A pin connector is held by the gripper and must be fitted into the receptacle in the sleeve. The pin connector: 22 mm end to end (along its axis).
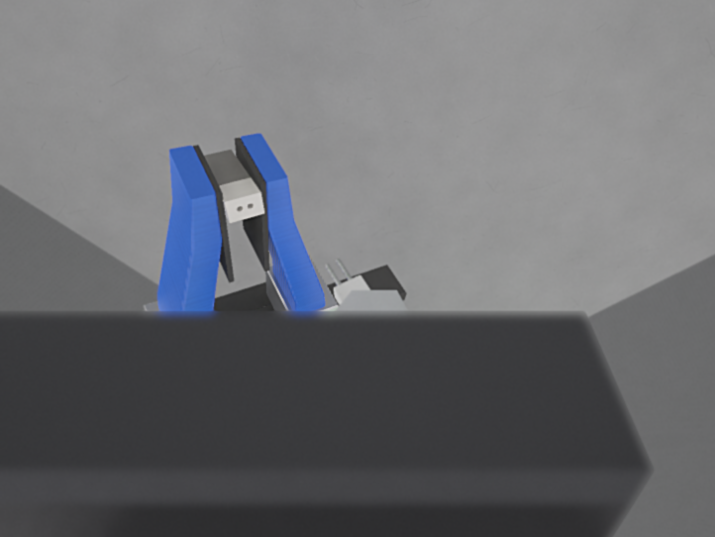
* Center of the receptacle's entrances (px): (245, 207)
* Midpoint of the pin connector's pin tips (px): (332, 262)
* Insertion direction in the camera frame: [-0.51, -0.58, 0.63]
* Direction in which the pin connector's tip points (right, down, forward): [-0.52, -0.71, 0.48]
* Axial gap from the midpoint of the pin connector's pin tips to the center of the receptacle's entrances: 27.5 mm
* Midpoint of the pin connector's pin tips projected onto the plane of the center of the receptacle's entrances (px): (284, 197)

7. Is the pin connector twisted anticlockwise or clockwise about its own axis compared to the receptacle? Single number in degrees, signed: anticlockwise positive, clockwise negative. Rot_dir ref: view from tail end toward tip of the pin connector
7

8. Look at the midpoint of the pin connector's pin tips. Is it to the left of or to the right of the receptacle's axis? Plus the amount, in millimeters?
9.1 mm right

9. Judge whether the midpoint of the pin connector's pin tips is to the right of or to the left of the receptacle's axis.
Right

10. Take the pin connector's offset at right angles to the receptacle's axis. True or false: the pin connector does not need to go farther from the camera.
True

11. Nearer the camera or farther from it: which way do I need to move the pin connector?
Nearer the camera.

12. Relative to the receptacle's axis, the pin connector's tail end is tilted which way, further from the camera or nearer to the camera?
Further
